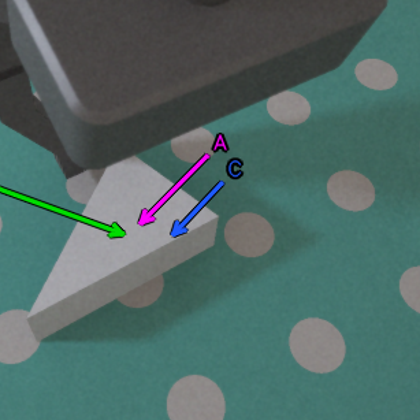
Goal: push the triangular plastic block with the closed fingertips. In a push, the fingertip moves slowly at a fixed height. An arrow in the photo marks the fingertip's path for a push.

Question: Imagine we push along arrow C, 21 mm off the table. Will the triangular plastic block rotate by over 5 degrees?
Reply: Yes
